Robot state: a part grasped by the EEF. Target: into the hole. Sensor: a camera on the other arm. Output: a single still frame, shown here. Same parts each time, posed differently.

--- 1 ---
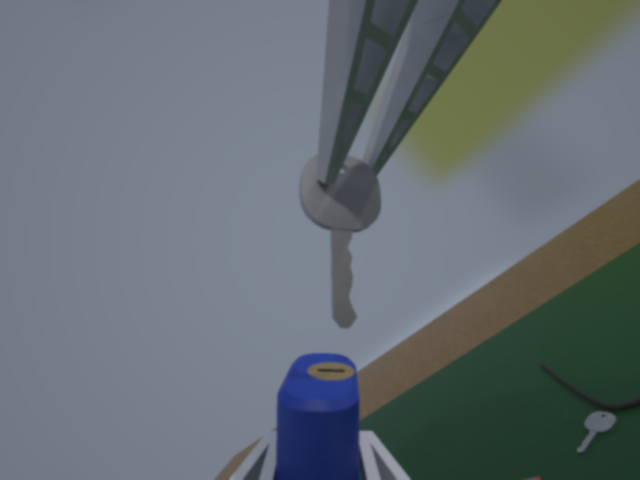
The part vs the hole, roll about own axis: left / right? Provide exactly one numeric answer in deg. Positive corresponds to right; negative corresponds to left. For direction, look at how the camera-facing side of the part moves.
20

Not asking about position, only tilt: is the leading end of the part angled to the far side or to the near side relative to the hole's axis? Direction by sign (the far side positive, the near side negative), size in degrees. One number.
-16
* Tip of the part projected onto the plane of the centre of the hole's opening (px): x=345, y=371

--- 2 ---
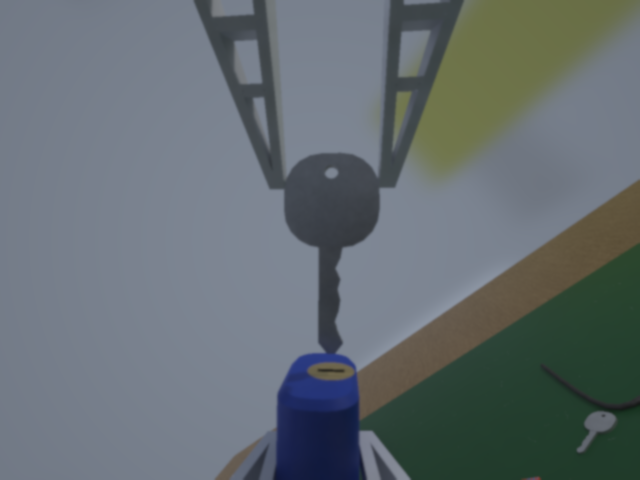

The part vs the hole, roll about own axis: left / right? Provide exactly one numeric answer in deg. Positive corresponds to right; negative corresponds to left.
0

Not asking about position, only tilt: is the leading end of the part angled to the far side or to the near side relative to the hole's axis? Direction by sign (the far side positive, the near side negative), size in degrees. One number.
0
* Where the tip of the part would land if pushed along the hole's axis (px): x=331, y=370

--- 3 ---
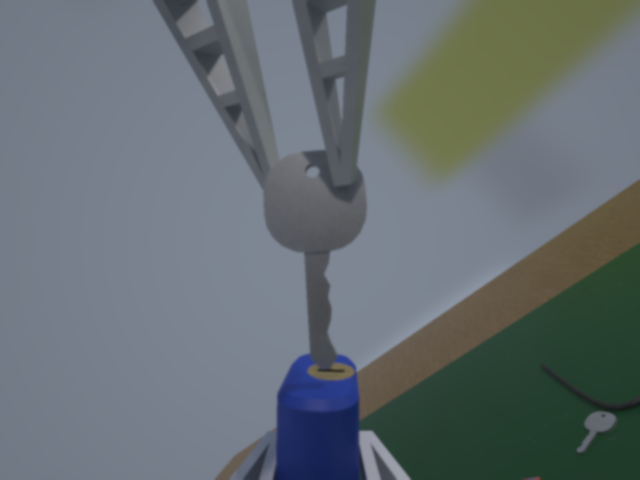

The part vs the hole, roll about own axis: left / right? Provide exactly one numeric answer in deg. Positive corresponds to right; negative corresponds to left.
0

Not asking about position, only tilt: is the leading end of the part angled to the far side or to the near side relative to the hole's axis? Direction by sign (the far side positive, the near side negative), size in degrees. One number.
-2
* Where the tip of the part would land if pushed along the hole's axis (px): x=325, y=382

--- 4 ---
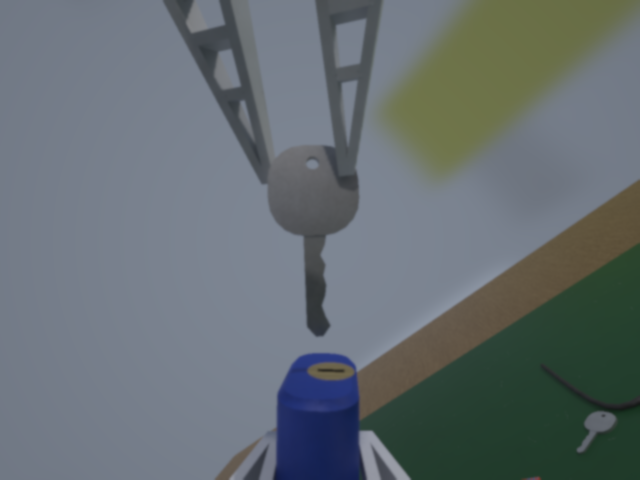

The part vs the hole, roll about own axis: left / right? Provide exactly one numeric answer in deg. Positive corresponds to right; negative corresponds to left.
9

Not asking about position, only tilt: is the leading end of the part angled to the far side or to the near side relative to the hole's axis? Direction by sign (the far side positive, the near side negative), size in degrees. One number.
0
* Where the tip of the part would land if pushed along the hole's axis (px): x=319, y=366

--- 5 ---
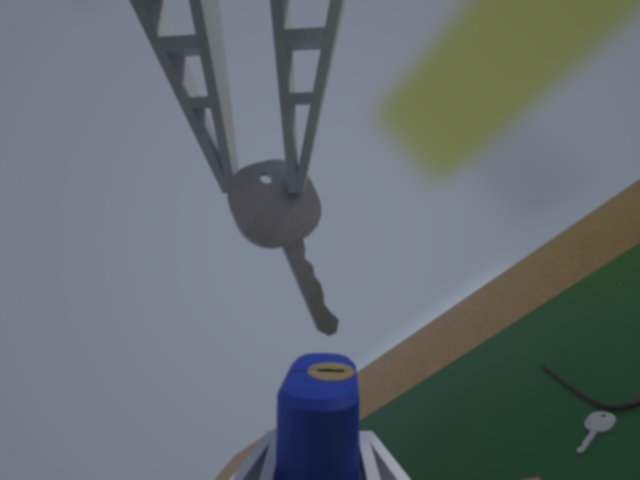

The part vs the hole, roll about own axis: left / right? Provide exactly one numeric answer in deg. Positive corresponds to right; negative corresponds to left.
25

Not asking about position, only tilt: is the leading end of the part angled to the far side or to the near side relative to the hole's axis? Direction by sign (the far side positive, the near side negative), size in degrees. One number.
-3
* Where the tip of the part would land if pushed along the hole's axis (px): x=332, y=366

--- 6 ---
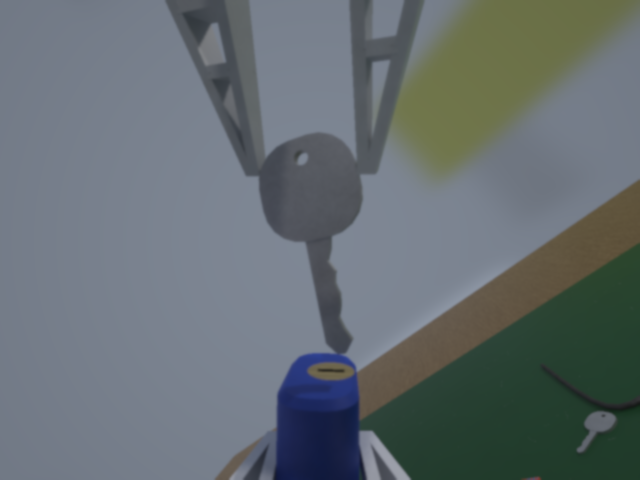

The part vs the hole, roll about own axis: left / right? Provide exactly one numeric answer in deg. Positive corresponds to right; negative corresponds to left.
-14
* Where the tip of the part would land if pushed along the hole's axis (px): x=342, y=382

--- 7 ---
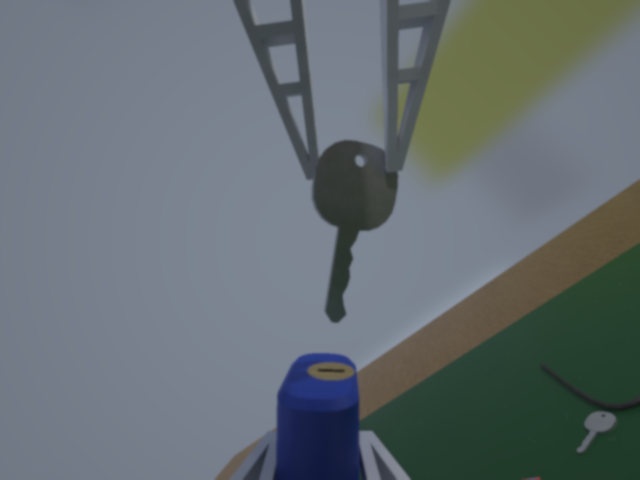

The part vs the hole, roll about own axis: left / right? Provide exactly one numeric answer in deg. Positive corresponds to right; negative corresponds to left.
19

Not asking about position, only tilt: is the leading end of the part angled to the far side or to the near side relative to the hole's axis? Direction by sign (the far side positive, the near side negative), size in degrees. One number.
4
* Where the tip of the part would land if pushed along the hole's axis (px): x=334, y=358

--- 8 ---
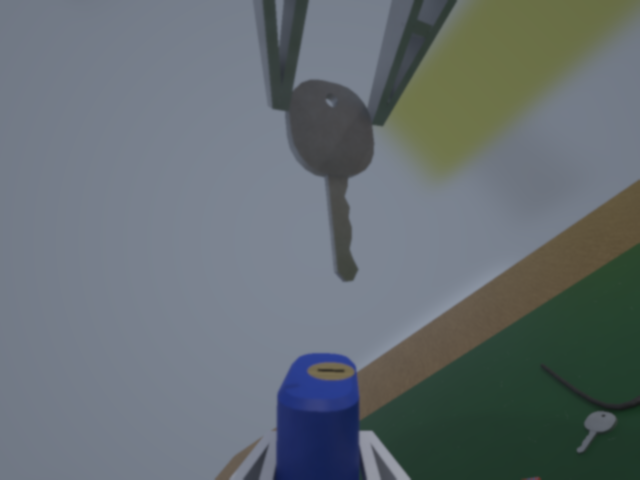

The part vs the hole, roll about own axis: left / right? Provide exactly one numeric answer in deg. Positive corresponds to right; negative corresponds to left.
33

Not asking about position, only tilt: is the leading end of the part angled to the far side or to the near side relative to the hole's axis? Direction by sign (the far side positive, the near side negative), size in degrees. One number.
0
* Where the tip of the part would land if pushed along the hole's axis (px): x=348, y=374
